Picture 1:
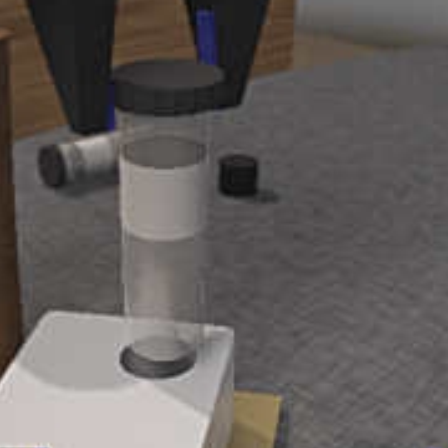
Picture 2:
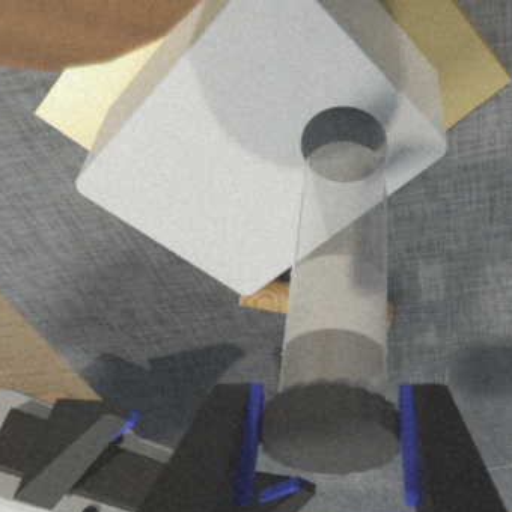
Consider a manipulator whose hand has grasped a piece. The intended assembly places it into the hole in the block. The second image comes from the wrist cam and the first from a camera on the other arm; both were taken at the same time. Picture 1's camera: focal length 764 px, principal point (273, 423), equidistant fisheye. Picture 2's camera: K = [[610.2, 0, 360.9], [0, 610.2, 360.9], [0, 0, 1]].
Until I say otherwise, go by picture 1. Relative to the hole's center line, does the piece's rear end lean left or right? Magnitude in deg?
right, 1 deg
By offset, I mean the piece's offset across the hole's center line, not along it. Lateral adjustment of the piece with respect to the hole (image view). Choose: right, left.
Left
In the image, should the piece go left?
Yes
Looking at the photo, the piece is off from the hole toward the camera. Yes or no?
Yes
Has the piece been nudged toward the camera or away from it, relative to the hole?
Toward it
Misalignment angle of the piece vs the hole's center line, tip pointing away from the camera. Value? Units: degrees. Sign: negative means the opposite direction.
4
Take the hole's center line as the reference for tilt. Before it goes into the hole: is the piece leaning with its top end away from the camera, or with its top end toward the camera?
toward
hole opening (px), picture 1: (158, 357)
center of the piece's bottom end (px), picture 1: (164, 339)
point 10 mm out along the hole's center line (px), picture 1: (157, 325)
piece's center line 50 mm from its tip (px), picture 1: (164, 160)
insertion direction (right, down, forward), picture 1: [-0.06, 0.78, 0.62]
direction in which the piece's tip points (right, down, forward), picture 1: [-0.08, 0.74, 0.67]
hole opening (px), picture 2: (344, 146)
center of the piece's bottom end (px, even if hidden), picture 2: (344, 174)
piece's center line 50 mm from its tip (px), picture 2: (335, 349)
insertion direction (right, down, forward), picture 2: [0.00, -0.80, 0.59]
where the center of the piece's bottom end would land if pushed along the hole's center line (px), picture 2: (345, 156)
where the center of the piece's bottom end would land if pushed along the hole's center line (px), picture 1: (165, 361)
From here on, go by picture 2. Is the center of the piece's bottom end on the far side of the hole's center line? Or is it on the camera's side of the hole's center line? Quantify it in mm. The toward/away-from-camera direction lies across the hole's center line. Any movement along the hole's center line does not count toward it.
far side, 3 mm
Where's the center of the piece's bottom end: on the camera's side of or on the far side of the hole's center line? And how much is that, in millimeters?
far side, 3 mm
